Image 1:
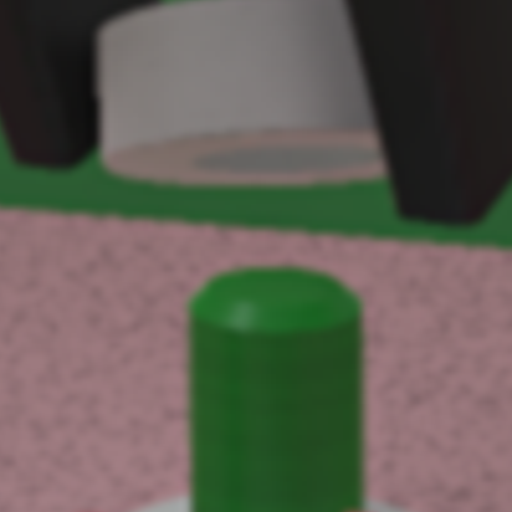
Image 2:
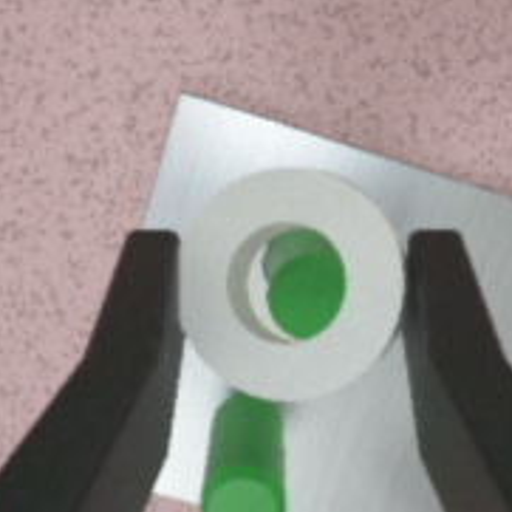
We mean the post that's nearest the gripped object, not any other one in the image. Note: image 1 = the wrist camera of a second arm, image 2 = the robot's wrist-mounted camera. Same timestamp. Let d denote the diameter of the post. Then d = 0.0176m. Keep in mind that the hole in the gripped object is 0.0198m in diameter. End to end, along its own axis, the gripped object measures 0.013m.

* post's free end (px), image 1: (275,284)
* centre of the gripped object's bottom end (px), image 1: (288,160)
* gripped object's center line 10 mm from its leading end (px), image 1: (283,62)
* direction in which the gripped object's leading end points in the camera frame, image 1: [0.03, 0.96, -0.26]
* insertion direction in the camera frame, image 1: [0.01, 0.99, 0.11]
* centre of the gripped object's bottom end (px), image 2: (302,284)
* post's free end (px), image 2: (313,300)
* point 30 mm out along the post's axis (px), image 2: (321,355)
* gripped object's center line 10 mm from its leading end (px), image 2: (290,283)
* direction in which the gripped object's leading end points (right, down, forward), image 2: [0.21, 0.06, 0.98]
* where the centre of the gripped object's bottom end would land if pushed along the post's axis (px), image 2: (300,268)
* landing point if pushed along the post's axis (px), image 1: (288,266)

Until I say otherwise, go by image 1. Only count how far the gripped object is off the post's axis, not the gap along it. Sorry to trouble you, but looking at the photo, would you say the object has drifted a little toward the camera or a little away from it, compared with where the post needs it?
away

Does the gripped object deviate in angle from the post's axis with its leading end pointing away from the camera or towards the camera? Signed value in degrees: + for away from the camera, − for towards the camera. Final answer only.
-22

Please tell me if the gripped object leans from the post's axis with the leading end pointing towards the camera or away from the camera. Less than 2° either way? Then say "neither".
towards

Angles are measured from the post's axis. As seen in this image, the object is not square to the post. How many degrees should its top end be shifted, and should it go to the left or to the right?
2 degrees, to the right

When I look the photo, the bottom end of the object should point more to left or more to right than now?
left

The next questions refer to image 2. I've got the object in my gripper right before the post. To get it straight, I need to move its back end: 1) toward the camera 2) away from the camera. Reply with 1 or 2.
2

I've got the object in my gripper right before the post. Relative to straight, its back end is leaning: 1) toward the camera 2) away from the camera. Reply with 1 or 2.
1
